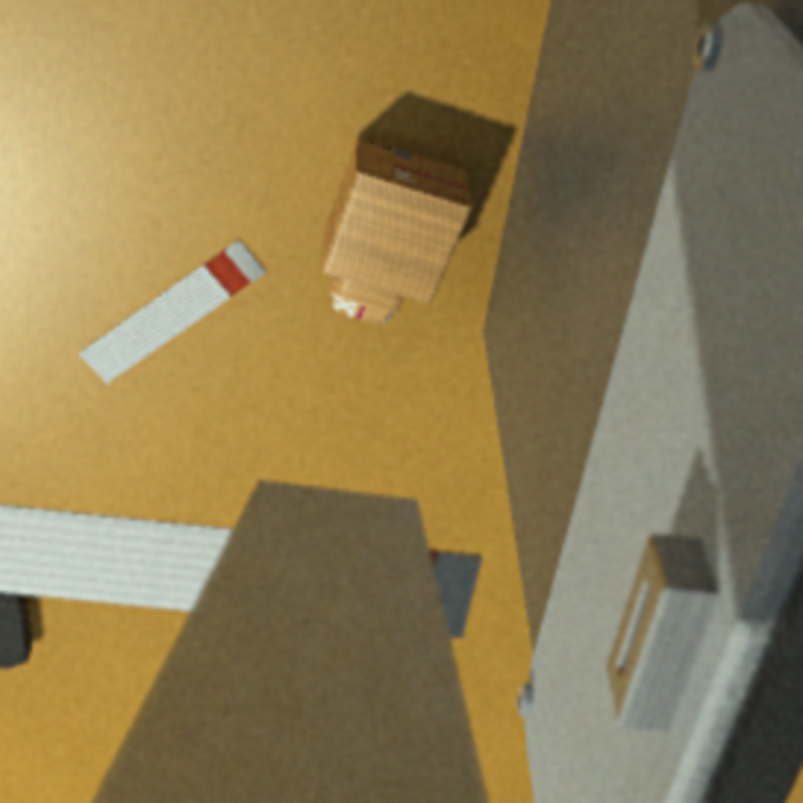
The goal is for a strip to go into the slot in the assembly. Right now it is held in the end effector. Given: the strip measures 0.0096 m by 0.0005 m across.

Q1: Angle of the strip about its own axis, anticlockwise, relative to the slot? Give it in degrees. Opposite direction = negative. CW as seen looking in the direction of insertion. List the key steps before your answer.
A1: Across its tip, its midline runs from (462, 637) to (482, 555)
Matched to the slot, that would run from (462, 636) to (482, 556)
So it's rolled about 2° anticlockwise
=> 2
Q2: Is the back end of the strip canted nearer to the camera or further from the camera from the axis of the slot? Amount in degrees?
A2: 2 degrees nearer
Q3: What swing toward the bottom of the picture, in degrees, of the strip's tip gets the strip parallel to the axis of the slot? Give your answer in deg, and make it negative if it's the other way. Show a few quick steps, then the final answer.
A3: Tip at (472, 597)
30 mm back along its center line: (145, 563)
If it were straight, that would be at (146, 564)
The difference has a component of 0.6 px toward the top of the picture
At about 10.99 px/mm, that's 0.6 / 10.99 = 0.1 mm
Its back end leans asin(0.1 / 30) = 0° that way
=> 0
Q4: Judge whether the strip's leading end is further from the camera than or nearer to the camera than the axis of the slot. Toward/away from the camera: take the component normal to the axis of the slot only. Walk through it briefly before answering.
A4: Tip at (472, 597), slot at (632, 631)
Gap along the axis ≈ 16.5 mm
Pushed straight in, it lands at (650, 615)
Its miss has a component of 16.4 px nearer to the camera
Scale that way ≈ 3.14 px/mm
Offset = 16.4 / 3.14 = 5.2 mm
=> Nearer
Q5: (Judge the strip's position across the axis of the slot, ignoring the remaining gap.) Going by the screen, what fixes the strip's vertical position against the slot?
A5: Bring it lower
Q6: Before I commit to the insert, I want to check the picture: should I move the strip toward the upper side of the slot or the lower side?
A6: Move it toward the lower side in the picture.
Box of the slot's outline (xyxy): [617, 582, 648, 677]
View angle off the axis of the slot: 74 degrees
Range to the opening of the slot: 13.1 cm
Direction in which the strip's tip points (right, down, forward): [0.99, 0.10, 0.04]
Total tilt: 2 degrees
